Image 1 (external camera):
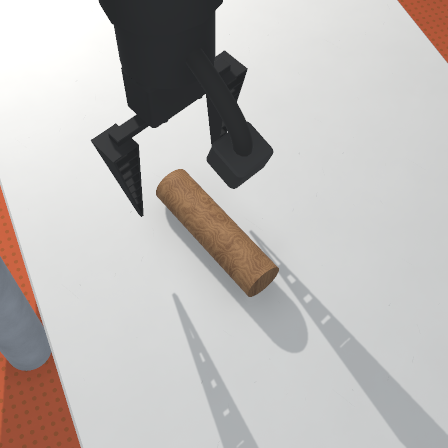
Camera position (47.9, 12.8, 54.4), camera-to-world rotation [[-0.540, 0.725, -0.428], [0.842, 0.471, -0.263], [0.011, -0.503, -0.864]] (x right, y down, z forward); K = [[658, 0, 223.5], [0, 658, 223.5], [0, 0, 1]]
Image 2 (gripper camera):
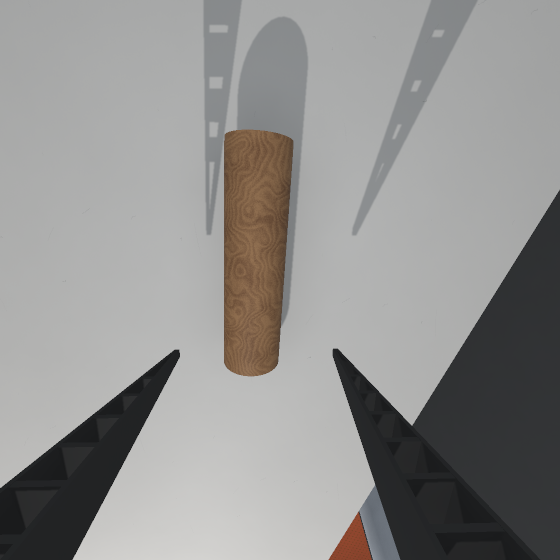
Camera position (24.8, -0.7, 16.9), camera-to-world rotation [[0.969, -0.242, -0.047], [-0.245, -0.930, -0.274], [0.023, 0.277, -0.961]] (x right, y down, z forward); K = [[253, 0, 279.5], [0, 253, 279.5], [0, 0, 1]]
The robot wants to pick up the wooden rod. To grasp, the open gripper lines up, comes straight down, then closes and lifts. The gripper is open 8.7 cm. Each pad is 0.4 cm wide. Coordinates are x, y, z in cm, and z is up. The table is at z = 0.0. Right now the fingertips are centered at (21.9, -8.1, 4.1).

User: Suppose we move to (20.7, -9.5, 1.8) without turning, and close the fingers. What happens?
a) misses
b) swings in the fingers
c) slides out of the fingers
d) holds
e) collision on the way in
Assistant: d

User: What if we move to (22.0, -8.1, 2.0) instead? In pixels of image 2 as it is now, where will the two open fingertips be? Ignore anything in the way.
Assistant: (194, 333) and (327, 333)

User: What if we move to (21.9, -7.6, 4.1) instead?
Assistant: (176, 344) and (330, 343)

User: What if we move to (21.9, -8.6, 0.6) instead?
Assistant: (200, 330) and (322, 329)

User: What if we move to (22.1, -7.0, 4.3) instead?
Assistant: (176, 336) and (334, 335)
